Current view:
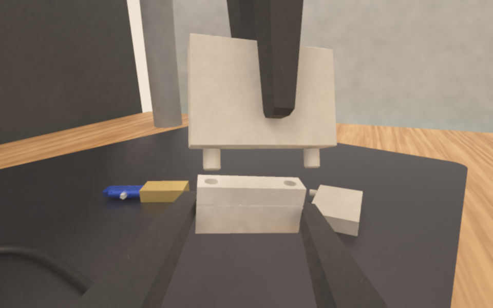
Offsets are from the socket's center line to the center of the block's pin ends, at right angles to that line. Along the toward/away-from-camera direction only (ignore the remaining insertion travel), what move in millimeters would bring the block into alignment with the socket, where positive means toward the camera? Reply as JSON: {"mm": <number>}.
{"mm": -26}
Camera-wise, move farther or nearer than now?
Farther
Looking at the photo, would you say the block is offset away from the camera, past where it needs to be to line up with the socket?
No
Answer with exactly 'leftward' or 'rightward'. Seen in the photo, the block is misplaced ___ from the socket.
rightward
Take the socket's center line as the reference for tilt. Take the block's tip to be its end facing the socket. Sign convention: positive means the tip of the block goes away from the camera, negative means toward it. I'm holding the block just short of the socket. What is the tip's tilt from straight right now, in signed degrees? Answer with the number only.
-23
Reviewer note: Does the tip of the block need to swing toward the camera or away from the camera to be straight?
The tip needs to swing 23° away from the camera.
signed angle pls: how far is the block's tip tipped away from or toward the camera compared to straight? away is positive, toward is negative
-23°
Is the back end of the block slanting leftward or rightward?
It slants leftward.
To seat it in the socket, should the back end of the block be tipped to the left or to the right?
right
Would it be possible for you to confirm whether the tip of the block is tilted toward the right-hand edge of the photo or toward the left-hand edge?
It is tilted toward the right-hand edge.
